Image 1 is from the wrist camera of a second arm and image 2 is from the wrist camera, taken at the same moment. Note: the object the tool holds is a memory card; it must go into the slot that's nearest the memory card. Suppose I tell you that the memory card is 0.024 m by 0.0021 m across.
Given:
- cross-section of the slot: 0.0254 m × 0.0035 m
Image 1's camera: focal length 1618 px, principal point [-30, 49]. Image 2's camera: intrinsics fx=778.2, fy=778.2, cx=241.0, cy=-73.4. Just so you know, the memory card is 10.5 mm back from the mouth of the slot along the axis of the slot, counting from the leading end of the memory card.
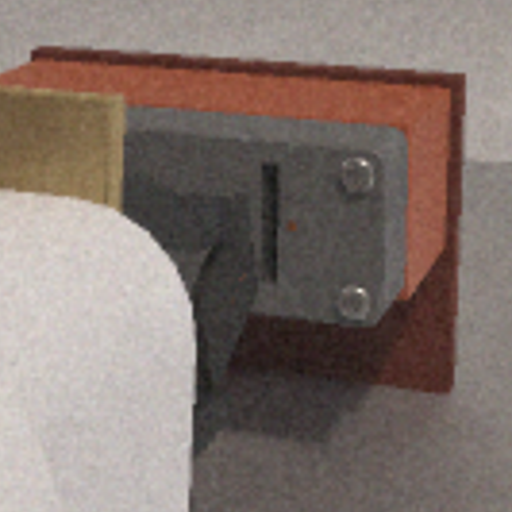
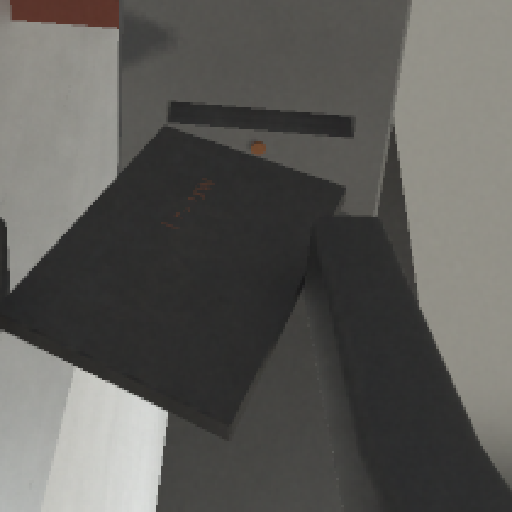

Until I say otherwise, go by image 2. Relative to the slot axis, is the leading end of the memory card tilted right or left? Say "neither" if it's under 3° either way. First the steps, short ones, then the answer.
Leading end at [251, 160]
30 mm back along its center line: [116, 355]
If it were straight, that would be at [240, 385]
The difference has a component of 126.5 px left
At about 11.45 px/mm, that's 126.5 / 11.45 = 11.0 mm
Its back end leans asin(11.0 / 30) = 22° that way, so its leading end points right
Answer: Right

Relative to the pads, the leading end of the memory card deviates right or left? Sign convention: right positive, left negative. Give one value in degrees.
28
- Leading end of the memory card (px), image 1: [248, 241]
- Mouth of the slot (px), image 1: [269, 224]
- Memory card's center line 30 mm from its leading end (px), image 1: [204, 338]
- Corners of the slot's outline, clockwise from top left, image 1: [262, 162], [279, 164], [277, 285], [260, 283]
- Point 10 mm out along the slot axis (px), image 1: [255, 236]
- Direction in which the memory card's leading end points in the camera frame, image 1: [0.40, -0.51, 0.77]
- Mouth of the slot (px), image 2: [260, 119]
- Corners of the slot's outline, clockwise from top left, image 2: [167, 101], [356, 116], [353, 138], [166, 122]
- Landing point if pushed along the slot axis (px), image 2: [254, 110]
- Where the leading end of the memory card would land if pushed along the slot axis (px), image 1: [263, 228]

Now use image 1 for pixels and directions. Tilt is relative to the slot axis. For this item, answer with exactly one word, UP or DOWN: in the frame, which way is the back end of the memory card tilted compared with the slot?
DOWN

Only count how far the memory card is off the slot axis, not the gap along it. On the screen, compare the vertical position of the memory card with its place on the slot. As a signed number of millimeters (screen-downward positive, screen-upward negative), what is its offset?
+1.0 mm

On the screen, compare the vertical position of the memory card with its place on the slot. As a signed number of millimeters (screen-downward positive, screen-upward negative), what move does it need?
-1.0 mm
